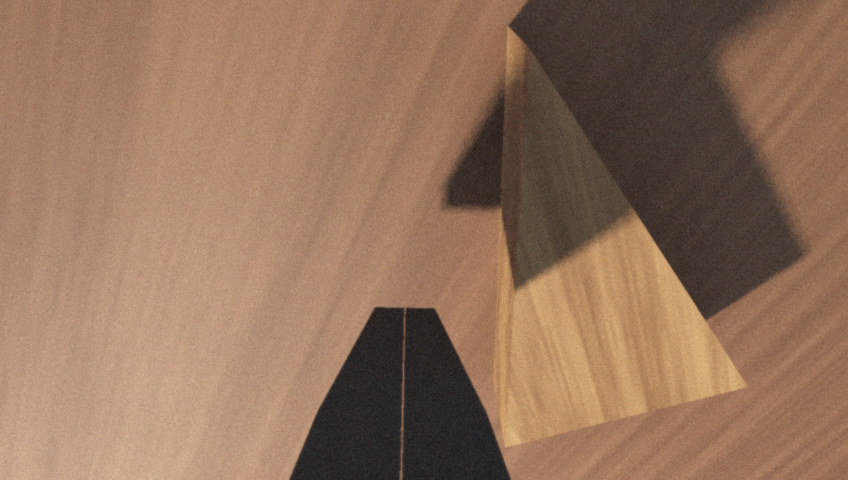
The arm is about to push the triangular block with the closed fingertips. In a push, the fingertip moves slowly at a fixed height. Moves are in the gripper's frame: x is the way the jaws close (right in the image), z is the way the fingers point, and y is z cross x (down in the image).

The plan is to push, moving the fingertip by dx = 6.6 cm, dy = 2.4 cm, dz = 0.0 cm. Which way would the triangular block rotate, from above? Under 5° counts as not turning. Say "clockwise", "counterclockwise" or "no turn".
counterclockwise
